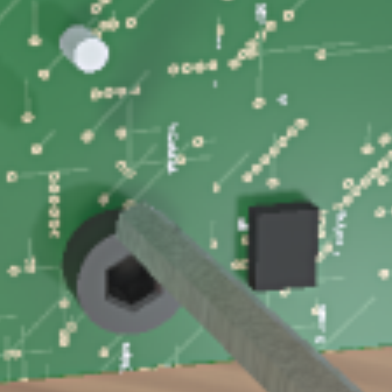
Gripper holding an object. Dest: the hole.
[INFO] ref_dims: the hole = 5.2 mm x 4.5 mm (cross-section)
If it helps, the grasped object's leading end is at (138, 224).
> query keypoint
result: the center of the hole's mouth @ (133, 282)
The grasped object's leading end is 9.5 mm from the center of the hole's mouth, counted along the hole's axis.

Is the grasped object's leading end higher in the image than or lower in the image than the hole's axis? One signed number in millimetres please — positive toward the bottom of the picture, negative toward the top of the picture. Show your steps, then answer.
Tip at (138, 224), hole at (133, 282)
Gap along the axis ≈ 9.5 mm
Pushed straight in, it lands at (110, 193)
Its miss has a component of 89.6 px toward the top of the picture
Scale that way ≈ 10.13 px/mm
Offset = 89.6 / 10.13 = 8.8 mm
Answer: -8.8
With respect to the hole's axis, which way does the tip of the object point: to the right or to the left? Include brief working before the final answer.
Tip at (138, 224)
30 mm back along its center line: (269, 349)
If it were straight, that would be at (254, 354)
The difference has a component of 14.7 px to the right
At about 14.09 px/mm, that's 14.7 / 14.09 = 1.0 mm
Its tail end leans asin(1.0 / 30) = 2° that way, so its tip points to the left
Answer: left
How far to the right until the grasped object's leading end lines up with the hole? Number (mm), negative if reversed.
3.1
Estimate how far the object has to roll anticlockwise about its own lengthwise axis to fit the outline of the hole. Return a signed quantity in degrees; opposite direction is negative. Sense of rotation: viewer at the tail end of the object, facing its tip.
6
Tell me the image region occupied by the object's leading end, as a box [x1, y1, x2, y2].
[115, 201, 161, 247]
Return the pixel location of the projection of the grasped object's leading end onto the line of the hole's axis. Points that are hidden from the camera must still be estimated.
(162, 318)
